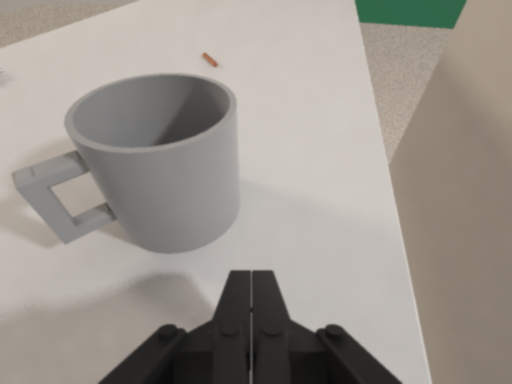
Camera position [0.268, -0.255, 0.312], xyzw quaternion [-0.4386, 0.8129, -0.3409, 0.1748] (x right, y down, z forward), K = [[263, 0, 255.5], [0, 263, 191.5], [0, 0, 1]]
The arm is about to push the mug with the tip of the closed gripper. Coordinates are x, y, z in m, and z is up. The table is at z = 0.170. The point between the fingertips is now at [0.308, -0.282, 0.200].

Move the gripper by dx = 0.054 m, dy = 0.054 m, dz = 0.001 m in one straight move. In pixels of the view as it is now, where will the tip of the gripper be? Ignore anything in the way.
[90, 262]

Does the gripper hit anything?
No.
